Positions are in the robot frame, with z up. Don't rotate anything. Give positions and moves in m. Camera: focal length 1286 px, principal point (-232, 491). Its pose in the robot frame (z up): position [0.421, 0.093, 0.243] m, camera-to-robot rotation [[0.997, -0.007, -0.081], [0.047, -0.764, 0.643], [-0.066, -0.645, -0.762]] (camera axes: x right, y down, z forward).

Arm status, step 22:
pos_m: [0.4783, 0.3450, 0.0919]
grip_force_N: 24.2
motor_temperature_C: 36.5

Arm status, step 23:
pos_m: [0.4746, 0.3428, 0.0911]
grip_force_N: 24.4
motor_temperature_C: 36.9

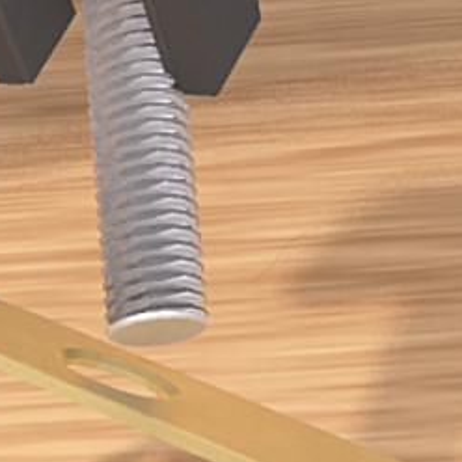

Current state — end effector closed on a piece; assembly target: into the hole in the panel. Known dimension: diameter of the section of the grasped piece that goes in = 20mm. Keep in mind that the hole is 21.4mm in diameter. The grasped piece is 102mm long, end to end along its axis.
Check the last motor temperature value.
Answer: 36.9 C
